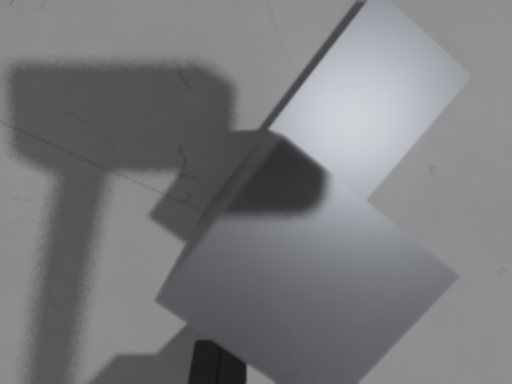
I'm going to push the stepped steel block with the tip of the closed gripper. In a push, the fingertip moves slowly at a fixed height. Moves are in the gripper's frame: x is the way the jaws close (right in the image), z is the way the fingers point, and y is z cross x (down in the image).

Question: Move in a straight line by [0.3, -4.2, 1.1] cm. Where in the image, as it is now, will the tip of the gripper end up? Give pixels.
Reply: [229, 221]

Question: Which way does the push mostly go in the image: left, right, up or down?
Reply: up

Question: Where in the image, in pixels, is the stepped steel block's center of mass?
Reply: [304, 203]

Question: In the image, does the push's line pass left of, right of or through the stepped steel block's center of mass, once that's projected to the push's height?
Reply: Left of it

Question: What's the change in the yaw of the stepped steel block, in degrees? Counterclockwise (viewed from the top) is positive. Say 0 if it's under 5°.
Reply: -15
